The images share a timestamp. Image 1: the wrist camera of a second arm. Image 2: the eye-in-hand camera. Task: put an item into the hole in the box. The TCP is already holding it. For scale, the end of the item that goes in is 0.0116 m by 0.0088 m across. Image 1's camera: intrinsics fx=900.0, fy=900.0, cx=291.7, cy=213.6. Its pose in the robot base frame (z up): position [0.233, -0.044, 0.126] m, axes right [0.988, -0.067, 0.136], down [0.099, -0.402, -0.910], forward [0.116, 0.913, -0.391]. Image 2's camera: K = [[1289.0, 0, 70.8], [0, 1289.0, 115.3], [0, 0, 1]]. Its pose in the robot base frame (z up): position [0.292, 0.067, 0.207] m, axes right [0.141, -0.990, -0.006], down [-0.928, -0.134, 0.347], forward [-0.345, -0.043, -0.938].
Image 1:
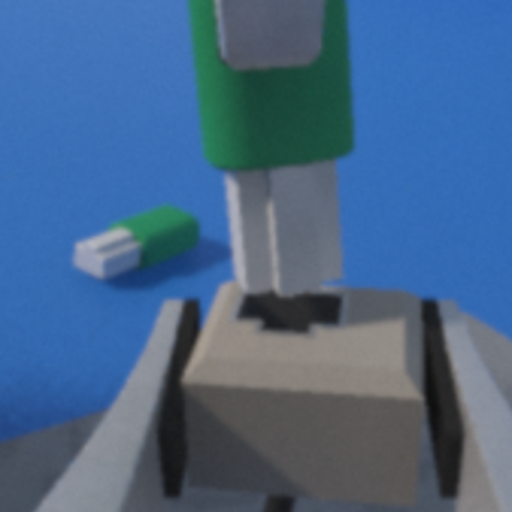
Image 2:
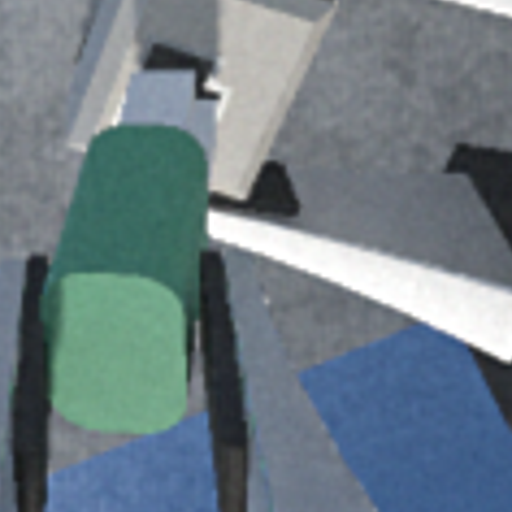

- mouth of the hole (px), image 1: (290, 307)
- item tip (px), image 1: (288, 278)
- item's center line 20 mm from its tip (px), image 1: (275, 113)
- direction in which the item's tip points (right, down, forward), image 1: [0.07, 0.96, 0.28]
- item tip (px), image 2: (165, 117)
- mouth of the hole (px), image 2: (164, 99)
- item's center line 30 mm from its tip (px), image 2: (128, 290)
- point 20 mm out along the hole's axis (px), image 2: (174, 195)
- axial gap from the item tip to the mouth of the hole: 3.8 mm
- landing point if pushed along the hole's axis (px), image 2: (163, 101)
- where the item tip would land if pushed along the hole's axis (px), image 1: (288, 306)

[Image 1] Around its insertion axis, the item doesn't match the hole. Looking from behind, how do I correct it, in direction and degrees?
Clockwise by 23°

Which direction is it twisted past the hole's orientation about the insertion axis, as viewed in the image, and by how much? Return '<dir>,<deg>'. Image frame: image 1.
counterclockwise,23

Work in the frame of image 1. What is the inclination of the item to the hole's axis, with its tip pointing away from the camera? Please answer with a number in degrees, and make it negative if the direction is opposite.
-8

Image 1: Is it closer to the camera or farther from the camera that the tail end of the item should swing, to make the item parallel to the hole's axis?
closer

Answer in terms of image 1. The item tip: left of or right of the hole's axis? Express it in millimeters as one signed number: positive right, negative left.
-0.3

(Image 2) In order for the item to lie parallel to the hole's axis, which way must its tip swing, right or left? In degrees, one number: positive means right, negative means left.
-9

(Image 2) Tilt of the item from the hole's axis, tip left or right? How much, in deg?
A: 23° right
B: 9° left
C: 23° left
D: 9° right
D
